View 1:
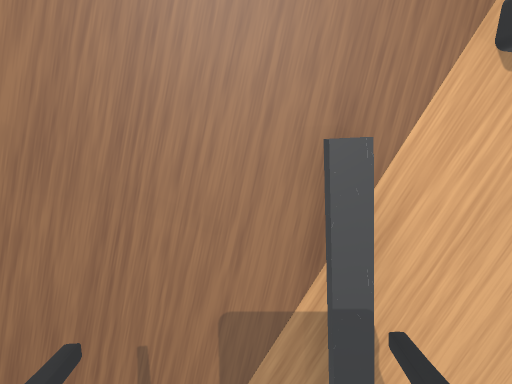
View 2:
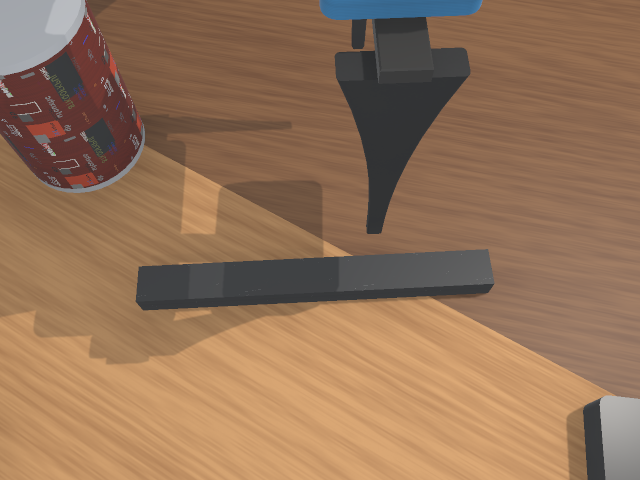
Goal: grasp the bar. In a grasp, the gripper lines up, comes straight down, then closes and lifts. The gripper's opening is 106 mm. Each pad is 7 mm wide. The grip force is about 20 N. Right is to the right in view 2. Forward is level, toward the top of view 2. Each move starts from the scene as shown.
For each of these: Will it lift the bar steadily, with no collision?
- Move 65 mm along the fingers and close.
No.
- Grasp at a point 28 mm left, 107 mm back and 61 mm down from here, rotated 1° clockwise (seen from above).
No.
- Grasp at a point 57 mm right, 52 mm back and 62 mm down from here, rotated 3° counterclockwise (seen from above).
Yes.
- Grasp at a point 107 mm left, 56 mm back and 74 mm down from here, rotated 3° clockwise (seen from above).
No.
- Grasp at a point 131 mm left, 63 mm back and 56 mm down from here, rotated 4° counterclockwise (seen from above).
No.
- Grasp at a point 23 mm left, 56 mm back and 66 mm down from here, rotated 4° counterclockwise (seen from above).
Yes.
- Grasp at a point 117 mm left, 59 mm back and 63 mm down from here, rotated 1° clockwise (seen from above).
Yes.
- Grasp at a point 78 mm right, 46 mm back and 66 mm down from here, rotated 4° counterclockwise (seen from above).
No.
